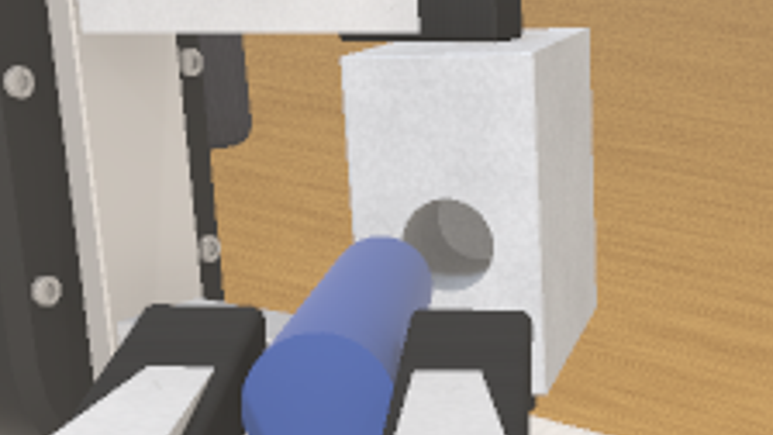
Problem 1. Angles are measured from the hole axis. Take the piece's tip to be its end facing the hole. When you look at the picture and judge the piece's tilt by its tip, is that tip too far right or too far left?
The tip is too far left.
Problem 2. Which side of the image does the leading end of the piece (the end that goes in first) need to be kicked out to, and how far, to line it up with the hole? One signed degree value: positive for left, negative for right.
-11°
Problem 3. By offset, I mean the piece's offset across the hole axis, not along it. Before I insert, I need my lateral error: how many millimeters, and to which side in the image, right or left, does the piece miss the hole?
1.9 mm, left
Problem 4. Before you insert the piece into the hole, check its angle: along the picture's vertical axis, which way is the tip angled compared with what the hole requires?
Down
